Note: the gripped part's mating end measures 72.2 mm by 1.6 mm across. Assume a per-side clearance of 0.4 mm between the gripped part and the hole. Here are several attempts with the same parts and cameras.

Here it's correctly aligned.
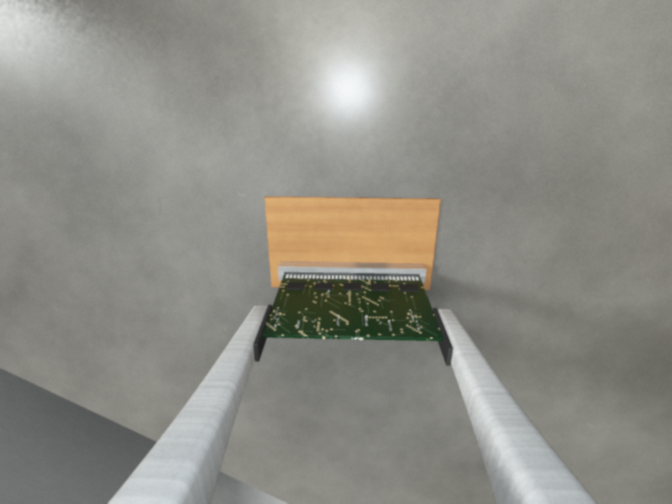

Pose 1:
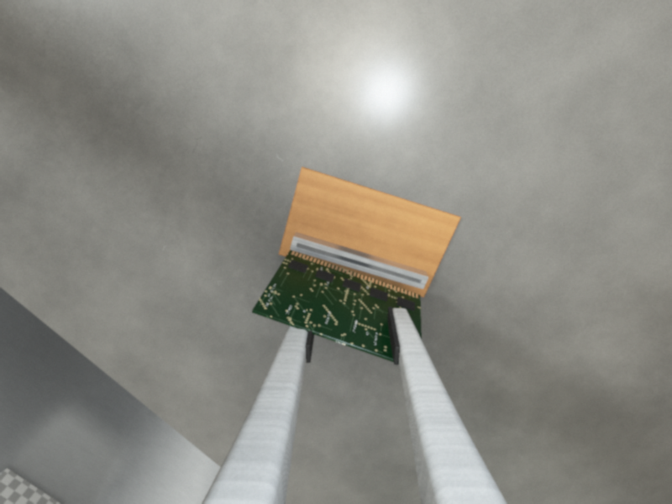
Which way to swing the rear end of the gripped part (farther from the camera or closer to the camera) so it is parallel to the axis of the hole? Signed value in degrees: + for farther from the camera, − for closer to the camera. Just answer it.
-5
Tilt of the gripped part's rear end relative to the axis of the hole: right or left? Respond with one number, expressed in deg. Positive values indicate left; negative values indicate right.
+8
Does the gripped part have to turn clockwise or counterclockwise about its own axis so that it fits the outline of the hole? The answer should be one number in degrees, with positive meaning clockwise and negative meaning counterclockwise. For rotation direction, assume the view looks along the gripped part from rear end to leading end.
0
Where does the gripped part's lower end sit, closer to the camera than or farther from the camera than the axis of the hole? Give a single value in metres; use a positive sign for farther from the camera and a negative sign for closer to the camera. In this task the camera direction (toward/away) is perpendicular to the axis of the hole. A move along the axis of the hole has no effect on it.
-0.0004
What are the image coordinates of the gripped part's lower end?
(354, 273)
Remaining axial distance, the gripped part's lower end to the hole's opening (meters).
0.0129 m

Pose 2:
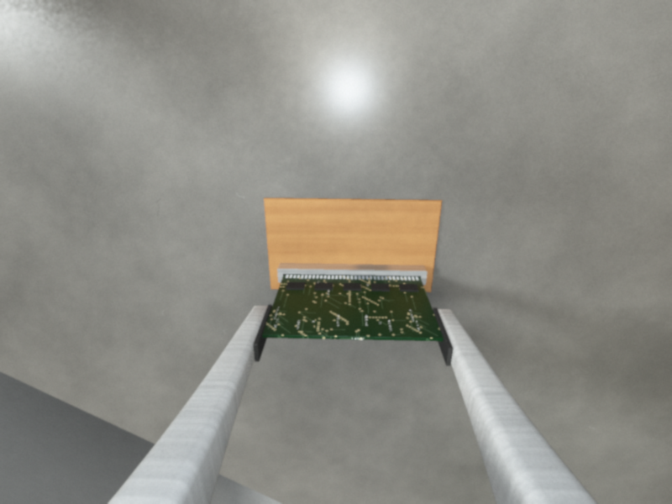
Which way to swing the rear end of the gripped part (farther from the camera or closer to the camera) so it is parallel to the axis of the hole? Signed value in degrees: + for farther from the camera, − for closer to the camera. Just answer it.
0
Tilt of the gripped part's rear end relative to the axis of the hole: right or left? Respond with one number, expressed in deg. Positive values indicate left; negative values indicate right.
0
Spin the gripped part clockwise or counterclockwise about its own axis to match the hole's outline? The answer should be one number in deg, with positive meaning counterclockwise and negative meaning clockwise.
0
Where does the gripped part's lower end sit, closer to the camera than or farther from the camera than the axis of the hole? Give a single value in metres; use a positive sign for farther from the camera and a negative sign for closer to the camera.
-0.0001
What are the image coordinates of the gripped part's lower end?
(351, 276)
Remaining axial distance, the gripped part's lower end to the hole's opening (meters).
0.0002 m
